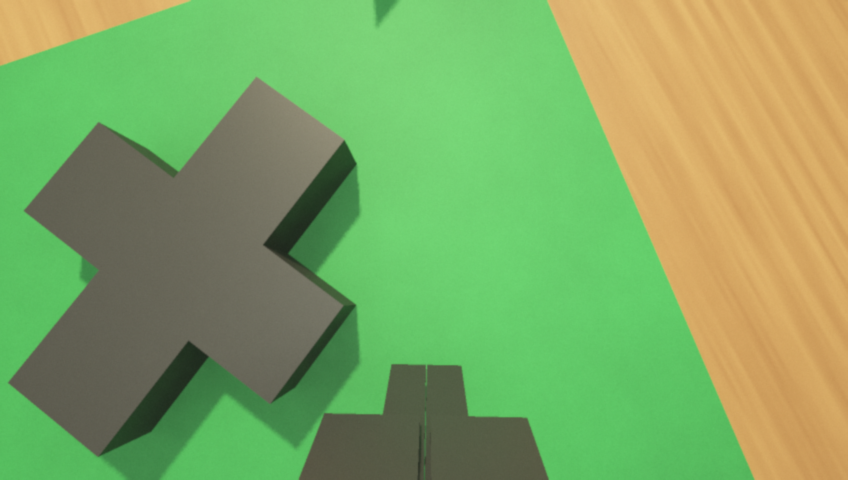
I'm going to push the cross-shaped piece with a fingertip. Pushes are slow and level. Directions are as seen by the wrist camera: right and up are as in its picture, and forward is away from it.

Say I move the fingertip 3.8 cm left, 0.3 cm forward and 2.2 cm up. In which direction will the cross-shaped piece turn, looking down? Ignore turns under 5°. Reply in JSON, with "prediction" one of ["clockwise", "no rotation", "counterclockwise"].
{"prediction": "no rotation"}
